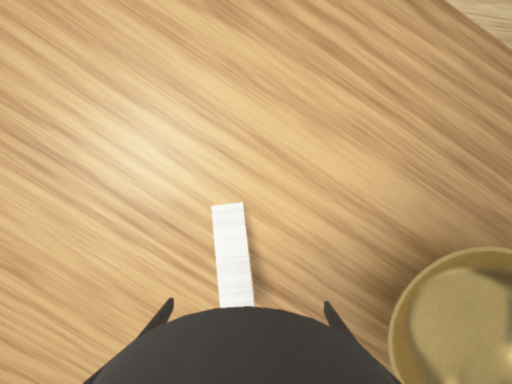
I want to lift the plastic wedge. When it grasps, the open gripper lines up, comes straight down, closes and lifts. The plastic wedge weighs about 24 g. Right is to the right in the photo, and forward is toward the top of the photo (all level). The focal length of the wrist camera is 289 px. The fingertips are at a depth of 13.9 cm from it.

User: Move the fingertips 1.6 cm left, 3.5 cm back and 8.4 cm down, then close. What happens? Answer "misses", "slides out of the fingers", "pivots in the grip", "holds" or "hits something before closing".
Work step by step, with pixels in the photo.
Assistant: Open fingertips: [183, 294] and [276, 296]
Their height above the table: 1.0 cm
Way in: clear.
The fingers overlap it by 1.5 cm from their tips.
Width at the pads: 2.4 cm
Once gripped, the pads press on it head-on.
Weight: about 24 g
Center of mass: [234, 265], 2.5 cm horizontally from the middle of where it's gripped
The pads can hold that.
Answer: holds

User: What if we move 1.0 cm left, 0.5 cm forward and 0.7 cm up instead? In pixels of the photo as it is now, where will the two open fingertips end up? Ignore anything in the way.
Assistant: [148, 300] and [306, 304]

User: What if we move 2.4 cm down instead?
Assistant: [185, 282] and [313, 285]

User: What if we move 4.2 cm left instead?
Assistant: [86, 303] and [237, 307]
